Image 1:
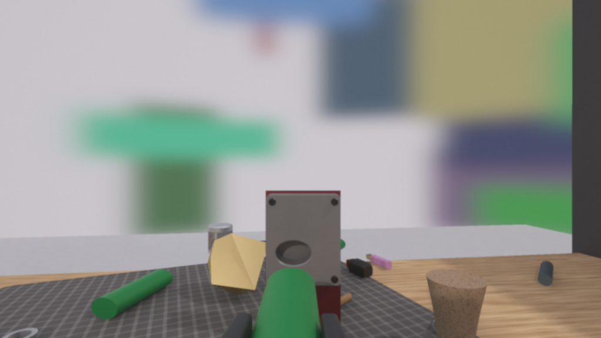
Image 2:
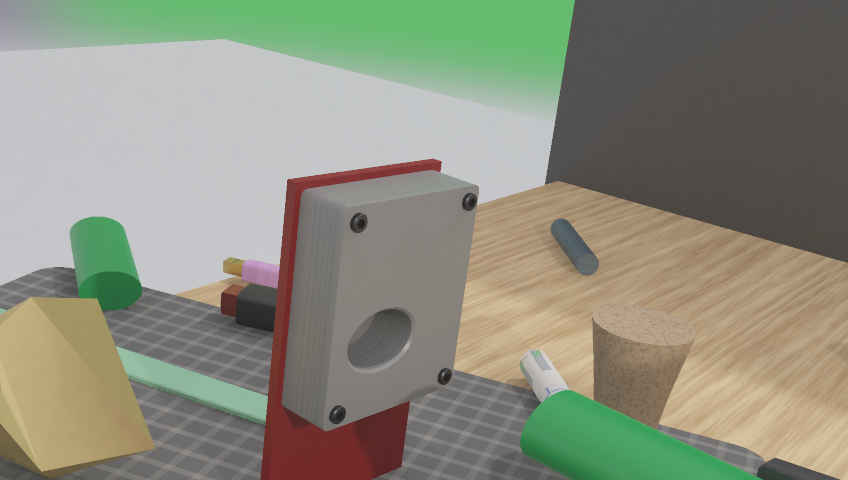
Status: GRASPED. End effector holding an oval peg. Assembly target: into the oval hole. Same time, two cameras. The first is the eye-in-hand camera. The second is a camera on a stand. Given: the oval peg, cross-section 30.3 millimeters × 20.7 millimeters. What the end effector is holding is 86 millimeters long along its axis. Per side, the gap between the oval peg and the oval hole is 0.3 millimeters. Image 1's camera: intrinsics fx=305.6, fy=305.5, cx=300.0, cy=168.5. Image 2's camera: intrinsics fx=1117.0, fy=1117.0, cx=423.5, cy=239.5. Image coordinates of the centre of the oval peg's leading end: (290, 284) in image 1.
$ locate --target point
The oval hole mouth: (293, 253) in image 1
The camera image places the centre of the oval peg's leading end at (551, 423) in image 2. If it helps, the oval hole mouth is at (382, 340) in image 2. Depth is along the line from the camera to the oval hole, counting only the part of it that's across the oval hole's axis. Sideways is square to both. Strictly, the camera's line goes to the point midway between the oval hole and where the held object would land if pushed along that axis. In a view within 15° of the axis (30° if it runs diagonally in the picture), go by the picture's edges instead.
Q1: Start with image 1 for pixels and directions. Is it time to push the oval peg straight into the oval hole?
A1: Yes. It's lined up and straight, so guide it straight in.
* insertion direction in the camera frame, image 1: [0.00, 0.00, 1.00]
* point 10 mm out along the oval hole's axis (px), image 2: (403, 351)
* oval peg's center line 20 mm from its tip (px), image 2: (607, 451)
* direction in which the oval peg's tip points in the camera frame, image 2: [-0.73, -0.30, 0.62]
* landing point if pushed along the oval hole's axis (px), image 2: (382, 339)
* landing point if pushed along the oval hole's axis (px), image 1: (293, 253)
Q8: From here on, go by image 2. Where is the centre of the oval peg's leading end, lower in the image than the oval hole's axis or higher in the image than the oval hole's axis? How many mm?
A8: 0 mm
